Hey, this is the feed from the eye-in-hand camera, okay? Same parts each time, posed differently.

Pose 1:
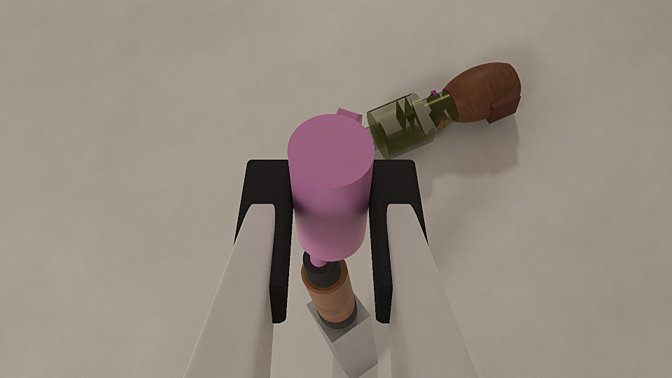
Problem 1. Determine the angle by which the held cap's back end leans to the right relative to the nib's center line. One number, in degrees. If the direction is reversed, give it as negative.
7
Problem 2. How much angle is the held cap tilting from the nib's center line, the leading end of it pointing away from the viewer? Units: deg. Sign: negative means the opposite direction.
-3
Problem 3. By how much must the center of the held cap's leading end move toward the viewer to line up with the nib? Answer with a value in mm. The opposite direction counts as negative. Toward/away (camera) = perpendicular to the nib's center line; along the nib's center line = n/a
-1
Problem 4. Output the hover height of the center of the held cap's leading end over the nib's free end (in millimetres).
11 mm

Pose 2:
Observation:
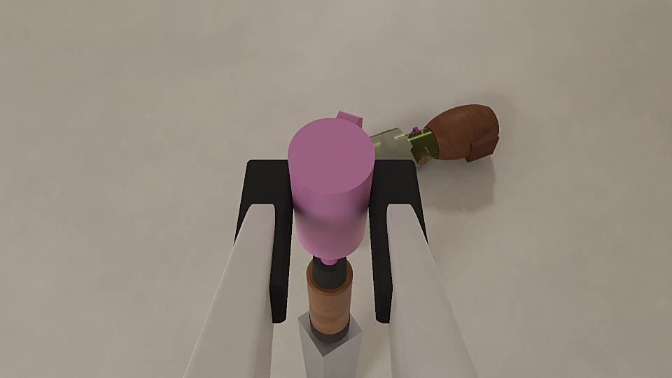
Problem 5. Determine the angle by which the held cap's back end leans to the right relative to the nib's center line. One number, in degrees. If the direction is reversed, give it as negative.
0
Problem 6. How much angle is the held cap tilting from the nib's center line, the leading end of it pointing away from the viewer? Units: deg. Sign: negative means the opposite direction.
3
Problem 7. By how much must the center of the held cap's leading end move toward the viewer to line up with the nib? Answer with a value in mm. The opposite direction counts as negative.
-1
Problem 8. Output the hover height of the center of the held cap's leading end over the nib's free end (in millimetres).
11 mm
